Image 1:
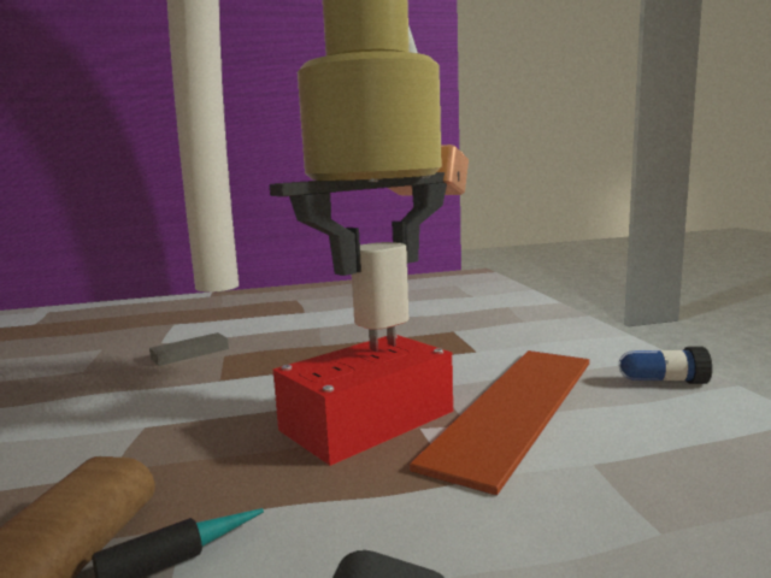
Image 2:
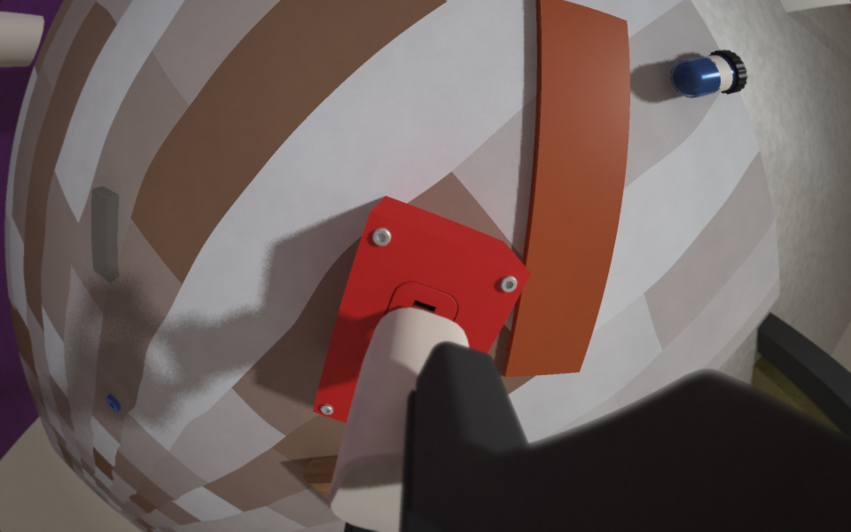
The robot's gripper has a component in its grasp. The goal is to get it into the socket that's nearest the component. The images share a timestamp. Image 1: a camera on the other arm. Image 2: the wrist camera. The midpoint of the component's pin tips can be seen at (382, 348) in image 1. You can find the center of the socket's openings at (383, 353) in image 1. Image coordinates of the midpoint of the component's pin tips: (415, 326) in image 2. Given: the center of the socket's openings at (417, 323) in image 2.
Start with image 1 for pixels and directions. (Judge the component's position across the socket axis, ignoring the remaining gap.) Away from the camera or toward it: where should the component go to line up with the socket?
Toward it

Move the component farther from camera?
No

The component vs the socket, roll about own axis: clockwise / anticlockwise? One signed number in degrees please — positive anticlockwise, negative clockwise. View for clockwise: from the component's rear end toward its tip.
-1
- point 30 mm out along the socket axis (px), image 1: (381, 302)
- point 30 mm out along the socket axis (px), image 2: (414, 387)
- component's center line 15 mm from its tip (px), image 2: (413, 355)
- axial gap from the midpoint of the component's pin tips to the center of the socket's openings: 3.0 mm
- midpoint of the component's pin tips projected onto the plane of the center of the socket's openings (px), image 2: (415, 321)
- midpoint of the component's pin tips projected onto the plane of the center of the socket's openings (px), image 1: (383, 353)
